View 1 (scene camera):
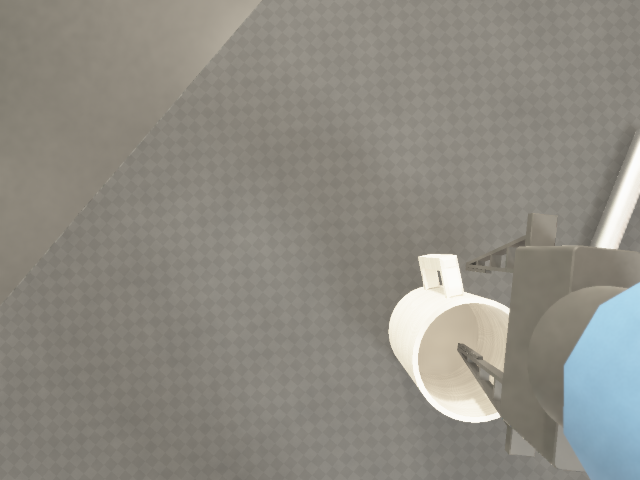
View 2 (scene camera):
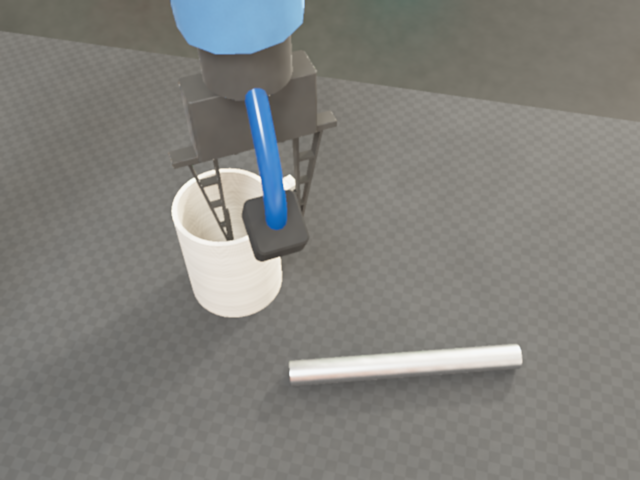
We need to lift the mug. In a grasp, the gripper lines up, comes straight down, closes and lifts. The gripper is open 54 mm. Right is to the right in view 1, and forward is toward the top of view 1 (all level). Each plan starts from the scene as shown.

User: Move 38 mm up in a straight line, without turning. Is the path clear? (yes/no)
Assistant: yes

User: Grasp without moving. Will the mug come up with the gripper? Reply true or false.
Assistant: true

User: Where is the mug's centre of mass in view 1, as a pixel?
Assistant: [447, 333]

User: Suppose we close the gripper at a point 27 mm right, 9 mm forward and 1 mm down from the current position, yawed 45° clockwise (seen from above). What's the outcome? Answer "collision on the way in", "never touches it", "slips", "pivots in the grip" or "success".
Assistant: success

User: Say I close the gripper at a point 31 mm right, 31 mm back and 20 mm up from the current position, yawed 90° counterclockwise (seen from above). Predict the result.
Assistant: It's held firmly, and lifts cleanly.

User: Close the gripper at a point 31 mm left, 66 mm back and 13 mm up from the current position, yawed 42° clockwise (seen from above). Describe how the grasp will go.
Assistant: It's held firmly, and lifts cleanly.

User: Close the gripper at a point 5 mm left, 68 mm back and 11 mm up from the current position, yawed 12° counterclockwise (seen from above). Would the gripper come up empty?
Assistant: No.

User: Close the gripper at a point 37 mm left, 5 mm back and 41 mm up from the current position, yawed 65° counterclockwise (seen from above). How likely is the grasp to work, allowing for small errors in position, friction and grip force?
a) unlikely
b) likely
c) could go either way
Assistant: c

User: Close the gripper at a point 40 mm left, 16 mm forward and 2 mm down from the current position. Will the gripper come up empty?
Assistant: Yes

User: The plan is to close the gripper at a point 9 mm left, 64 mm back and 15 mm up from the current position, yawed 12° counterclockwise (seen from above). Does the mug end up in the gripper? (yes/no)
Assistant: yes

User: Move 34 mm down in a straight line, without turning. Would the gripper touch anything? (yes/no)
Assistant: no
